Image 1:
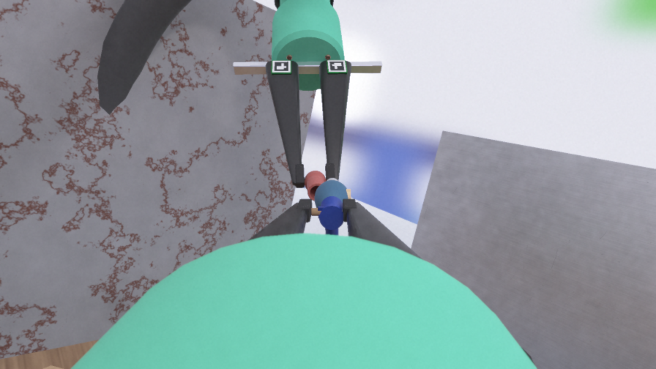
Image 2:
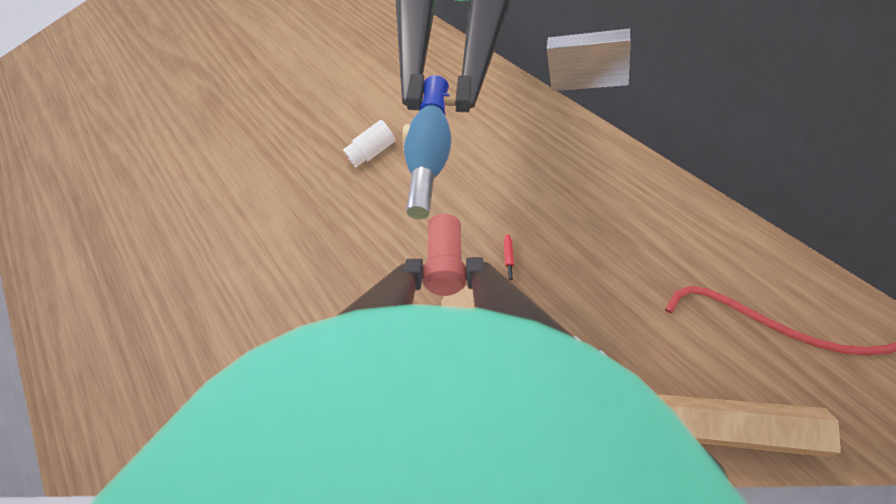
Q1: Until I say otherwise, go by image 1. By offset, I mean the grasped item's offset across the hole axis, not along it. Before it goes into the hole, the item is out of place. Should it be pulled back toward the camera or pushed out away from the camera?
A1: Pushed out
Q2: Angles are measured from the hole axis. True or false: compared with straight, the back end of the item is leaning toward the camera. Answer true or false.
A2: true
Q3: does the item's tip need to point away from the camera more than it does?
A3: no
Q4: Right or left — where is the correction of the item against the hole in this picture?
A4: Left
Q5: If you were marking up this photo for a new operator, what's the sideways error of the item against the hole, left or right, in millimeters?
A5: Right, 11.0 mm
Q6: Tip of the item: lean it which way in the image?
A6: Left
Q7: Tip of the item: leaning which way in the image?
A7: Right
